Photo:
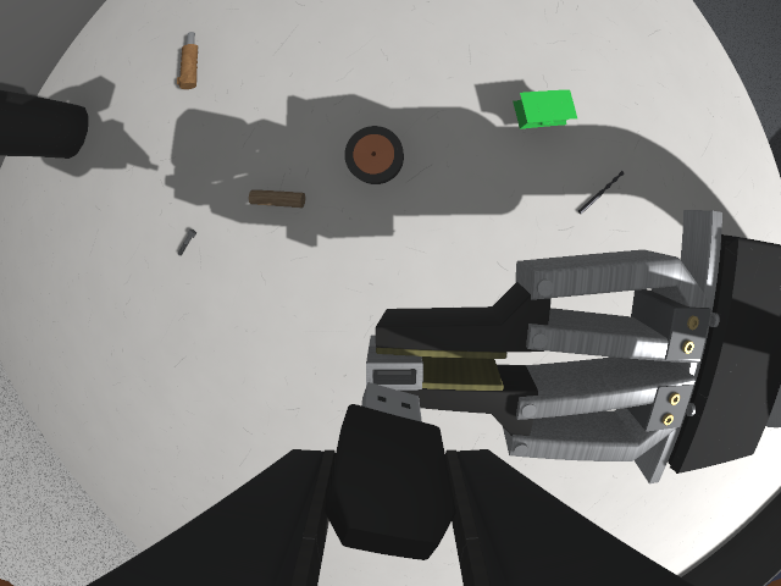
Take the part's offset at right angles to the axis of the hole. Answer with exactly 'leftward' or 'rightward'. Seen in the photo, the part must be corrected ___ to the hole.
rightward
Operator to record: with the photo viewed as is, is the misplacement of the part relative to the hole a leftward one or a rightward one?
Leftward
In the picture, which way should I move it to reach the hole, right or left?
right
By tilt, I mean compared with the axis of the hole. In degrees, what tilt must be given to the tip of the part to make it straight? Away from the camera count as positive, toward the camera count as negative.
+3°
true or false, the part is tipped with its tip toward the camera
true
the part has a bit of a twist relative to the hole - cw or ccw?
cw
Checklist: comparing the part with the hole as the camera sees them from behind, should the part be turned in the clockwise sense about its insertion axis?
No
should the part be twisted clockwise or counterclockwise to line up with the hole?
counterclockwise
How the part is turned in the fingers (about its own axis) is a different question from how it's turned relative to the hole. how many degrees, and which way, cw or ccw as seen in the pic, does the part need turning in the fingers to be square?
18° ccw
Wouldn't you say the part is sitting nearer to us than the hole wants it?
Yes
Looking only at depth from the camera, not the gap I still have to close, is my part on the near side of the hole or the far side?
It's on the near side.
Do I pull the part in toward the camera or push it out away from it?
Push it out away from the camera, 5 mm.
